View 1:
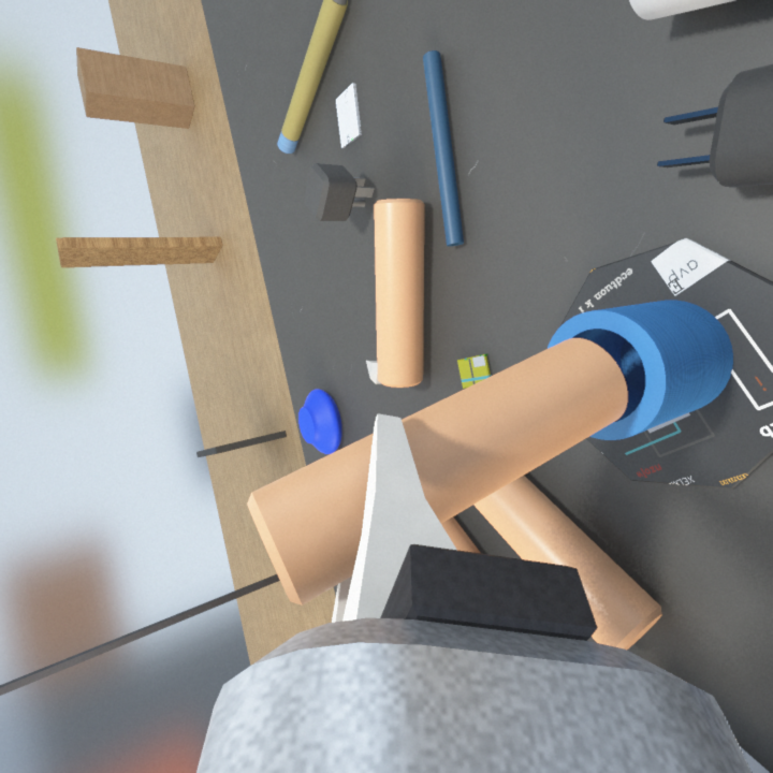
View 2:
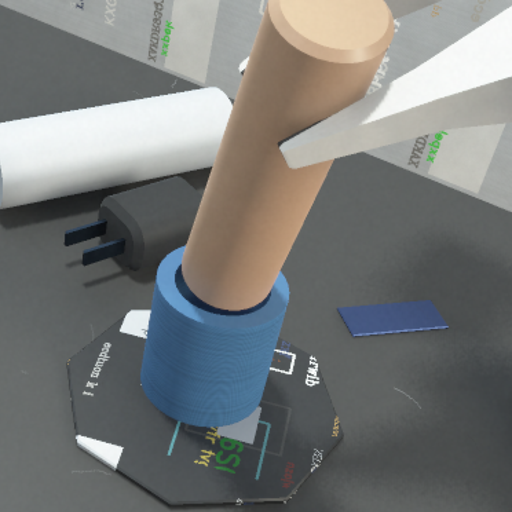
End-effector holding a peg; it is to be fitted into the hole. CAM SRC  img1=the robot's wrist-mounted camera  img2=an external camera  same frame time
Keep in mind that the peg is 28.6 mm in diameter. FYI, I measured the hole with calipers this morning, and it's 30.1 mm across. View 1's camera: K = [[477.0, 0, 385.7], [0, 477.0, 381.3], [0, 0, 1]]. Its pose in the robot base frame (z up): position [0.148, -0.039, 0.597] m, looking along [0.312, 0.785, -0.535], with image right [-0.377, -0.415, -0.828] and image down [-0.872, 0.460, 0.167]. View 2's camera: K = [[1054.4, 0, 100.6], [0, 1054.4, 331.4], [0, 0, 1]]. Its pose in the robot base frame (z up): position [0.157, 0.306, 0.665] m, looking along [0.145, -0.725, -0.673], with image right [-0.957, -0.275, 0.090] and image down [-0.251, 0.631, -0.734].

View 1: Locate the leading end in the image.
(591, 378)
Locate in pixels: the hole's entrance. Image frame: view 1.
(597, 376)
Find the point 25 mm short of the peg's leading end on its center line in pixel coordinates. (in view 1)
(530, 411)
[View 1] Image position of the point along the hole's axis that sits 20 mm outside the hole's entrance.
(557, 387)
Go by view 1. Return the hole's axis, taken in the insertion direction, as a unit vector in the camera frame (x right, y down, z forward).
[0.83, -0.17, 0.54]
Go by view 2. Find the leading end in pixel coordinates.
(226, 273)
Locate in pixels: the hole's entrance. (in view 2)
(223, 283)
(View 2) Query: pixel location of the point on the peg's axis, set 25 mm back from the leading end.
(245, 225)
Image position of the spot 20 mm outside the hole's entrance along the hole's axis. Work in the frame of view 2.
(234, 231)
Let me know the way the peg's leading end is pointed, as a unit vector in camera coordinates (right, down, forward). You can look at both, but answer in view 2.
[-0.12, 0.50, 0.86]
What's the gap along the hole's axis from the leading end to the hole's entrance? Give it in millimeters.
3.8 mm
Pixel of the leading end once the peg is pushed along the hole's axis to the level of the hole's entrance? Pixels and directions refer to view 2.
(224, 283)
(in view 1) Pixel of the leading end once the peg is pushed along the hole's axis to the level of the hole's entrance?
(598, 376)
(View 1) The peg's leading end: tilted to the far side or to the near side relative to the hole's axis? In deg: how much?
14° to the near side
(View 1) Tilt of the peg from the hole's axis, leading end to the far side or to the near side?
Near side
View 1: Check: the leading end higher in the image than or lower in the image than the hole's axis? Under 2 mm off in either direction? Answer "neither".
neither
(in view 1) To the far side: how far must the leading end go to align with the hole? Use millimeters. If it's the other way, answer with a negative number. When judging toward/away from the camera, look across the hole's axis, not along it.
0.2
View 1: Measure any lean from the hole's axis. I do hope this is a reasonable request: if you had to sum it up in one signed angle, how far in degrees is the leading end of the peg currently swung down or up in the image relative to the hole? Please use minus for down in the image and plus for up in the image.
+10°
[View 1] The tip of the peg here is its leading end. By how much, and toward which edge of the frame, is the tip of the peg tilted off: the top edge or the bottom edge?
10° toward the top edge
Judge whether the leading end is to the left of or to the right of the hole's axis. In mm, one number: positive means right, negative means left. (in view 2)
0.3
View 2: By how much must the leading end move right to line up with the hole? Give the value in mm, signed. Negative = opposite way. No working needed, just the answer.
-0.3
